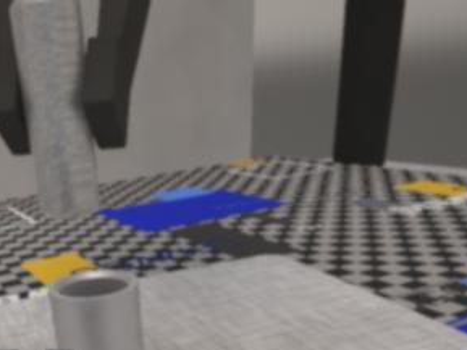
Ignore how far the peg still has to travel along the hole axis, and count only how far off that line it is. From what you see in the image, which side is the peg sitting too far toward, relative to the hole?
The left
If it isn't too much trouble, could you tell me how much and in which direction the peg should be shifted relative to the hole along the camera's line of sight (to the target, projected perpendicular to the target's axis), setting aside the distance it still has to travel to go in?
23.9 mm toward the camera
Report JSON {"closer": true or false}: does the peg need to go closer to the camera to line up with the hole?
{"closer": true}
